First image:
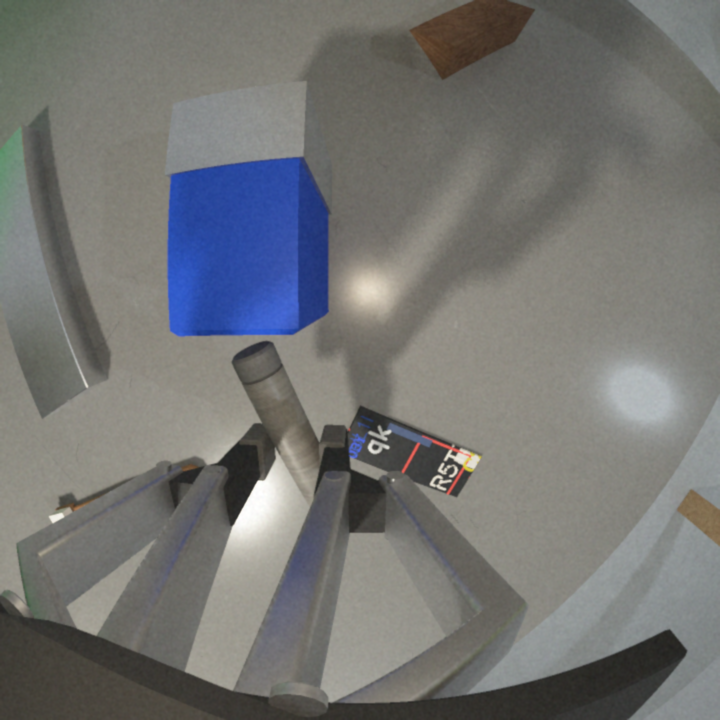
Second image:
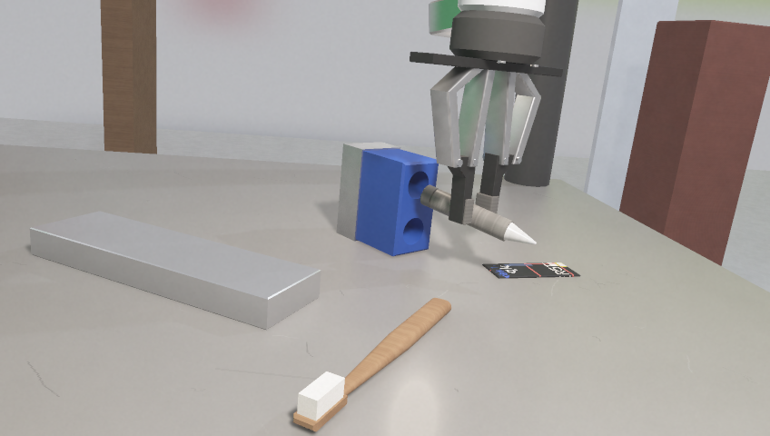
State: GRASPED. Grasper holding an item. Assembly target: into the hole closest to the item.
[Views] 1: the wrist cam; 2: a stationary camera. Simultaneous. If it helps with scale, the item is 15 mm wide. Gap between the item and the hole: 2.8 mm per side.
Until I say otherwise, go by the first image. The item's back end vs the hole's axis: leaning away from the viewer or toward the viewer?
Away
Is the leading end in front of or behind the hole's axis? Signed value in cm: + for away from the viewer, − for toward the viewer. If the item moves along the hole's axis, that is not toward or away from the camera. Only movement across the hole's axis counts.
0.45
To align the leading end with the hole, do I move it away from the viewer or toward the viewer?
Toward
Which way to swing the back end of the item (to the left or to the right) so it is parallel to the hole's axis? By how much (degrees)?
Left, 21 degrees
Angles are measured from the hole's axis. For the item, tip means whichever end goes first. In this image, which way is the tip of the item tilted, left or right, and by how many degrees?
Left, 21 degrees
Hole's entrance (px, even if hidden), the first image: (245, 329)
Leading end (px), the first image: (251, 350)
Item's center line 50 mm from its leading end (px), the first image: (310, 469)
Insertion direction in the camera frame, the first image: [0.00, -0.98, -0.19]
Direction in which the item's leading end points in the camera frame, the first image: [-0.32, -0.87, -0.36]
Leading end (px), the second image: (424, 194)
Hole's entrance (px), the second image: (418, 185)
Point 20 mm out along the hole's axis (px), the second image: (438, 191)
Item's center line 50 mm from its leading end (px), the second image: (487, 222)
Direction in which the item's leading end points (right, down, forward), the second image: [-0.83, -0.40, 0.40]
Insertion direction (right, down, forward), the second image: [-0.66, -0.26, 0.71]
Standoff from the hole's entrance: 0.72 cm
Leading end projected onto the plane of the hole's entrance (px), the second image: (417, 191)
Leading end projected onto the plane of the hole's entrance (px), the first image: (250, 327)
